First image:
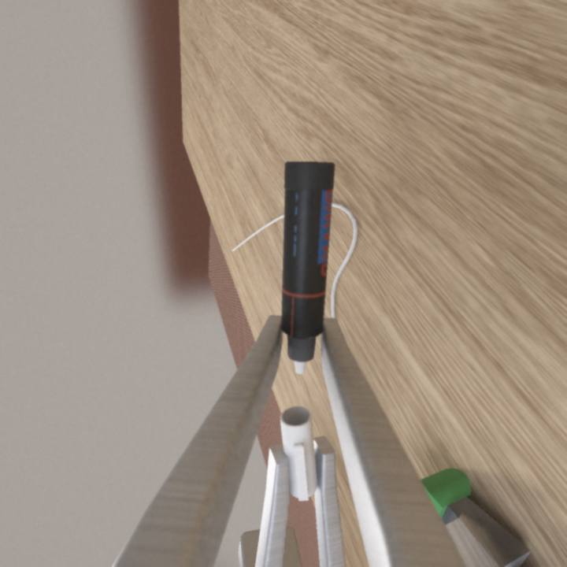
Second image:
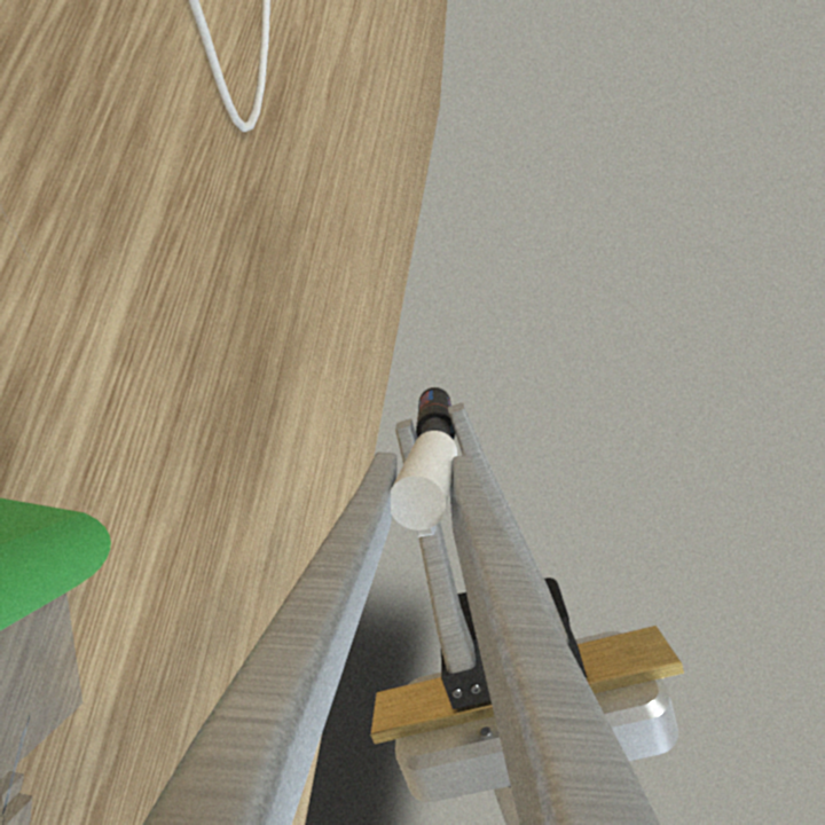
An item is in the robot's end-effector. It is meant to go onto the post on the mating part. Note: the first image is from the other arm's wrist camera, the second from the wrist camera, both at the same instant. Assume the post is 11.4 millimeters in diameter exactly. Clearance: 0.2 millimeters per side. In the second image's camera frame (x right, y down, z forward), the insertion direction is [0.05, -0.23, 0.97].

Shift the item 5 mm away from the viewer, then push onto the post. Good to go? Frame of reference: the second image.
No. Swing the item's rear end 7° to the right, pivoting on its leading end. Then make that move, and push it straight on.
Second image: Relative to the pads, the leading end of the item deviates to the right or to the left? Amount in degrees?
right, 6°
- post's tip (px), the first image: [300, 371]
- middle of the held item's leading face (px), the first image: [295, 415]
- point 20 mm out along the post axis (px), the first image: [298, 413]
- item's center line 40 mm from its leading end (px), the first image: [302, 485]
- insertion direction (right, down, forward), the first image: [0.02, -0.95, -0.33]
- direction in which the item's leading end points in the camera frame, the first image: [-0.09, -0.94, -0.33]
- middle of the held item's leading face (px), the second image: [435, 451]
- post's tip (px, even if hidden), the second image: [436, 444]
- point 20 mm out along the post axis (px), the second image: [436, 461]
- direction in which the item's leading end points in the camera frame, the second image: [0.16, -0.25, 0.96]
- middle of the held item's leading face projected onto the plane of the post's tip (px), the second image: [434, 431]
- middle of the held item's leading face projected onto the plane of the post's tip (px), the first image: [298, 365]
